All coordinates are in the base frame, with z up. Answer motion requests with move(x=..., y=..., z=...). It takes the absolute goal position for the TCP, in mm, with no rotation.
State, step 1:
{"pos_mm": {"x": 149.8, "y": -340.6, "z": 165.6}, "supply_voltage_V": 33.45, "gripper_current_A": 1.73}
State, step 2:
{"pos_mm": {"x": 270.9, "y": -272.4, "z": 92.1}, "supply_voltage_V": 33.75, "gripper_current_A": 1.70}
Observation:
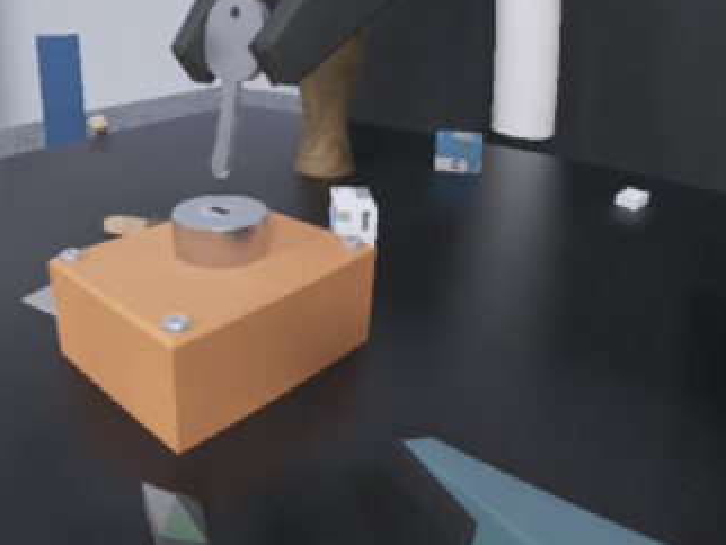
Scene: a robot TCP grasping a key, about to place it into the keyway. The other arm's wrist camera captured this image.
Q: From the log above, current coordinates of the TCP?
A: {"x": 270.9, "y": -272.4, "z": 92.1}
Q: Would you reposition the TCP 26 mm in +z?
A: move(x=270.9, y=-272.4, z=118.1)
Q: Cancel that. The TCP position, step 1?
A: {"x": 149.8, "y": -340.6, "z": 165.6}
